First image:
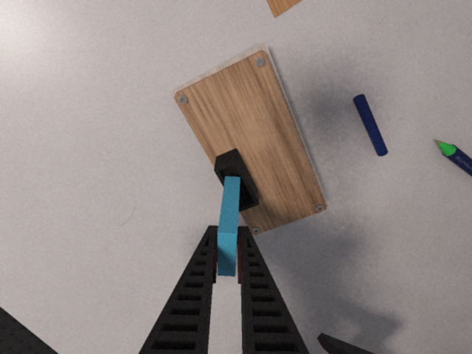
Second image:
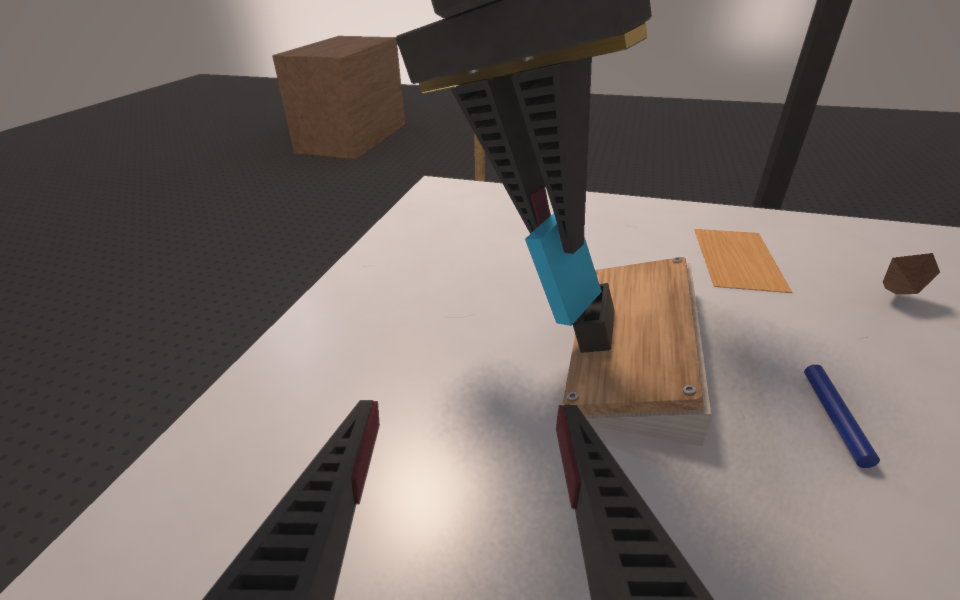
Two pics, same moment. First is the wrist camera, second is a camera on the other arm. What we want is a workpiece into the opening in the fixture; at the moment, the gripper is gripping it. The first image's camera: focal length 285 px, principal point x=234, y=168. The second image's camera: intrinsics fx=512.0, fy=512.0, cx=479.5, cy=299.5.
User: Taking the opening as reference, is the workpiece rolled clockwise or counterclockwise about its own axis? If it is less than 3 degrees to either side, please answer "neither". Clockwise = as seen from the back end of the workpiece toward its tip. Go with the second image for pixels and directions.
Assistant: Clockwise
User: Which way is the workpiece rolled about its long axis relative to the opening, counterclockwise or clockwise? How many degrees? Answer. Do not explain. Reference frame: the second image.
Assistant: 27.1 degrees clockwise
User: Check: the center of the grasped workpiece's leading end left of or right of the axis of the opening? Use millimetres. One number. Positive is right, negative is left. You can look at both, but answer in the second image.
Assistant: -7.2
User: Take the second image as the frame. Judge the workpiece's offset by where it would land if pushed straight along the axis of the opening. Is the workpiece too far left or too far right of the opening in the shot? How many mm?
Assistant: Left, 7.2 mm
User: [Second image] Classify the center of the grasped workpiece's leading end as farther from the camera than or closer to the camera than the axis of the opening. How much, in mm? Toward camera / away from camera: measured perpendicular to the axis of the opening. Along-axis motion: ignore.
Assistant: 2.9 mm closer
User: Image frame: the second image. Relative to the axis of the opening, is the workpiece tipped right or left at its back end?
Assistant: Left
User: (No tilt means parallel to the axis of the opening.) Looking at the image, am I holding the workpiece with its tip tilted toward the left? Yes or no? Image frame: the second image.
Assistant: No
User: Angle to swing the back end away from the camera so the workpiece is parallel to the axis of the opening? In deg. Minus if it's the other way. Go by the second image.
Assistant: 0.6
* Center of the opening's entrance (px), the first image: x=237, y=187
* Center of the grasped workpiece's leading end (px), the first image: x=232, y=195
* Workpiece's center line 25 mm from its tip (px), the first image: x=230, y=218
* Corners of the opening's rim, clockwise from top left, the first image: x=218, y=171, x=234, y=164, x=254, y=202, x=239, y=208
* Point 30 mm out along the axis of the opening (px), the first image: x=237, y=212
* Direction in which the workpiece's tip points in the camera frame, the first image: [0.04, -0.51, 0.86]
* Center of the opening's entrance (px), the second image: x=591, y=303
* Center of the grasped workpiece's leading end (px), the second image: x=579, y=307
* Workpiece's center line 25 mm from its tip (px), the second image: x=567, y=272
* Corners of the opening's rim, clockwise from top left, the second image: x=583, y=288, x=603, y=285, x=599, y=319, x=577, y=322
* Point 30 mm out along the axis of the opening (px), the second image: x=579, y=260
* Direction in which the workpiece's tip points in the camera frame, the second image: [0.36, 0.80, 0.47]
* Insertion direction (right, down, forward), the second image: [0.32, 0.82, 0.47]
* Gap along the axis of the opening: 1.0 mm
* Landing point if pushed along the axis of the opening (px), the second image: x=579, y=308
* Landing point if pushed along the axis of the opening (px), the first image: x=232, y=195
